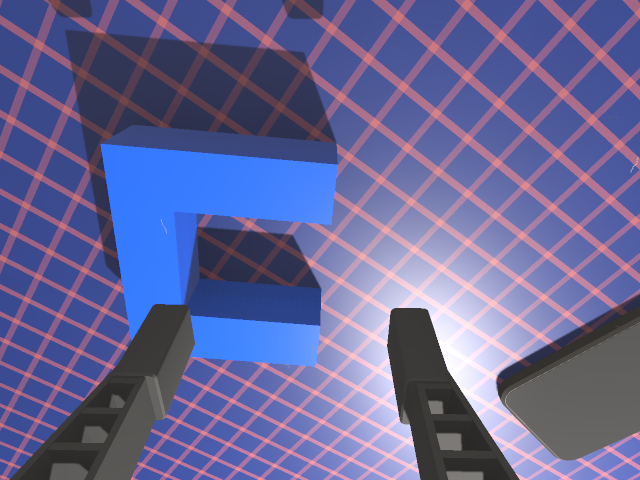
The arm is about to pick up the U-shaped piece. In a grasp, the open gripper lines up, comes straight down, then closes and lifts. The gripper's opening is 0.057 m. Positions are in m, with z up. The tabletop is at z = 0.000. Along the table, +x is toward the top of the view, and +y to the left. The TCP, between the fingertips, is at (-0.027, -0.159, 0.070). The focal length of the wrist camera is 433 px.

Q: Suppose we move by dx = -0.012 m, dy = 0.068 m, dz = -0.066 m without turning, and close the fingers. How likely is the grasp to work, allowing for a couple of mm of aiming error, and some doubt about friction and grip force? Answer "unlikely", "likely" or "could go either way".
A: likely
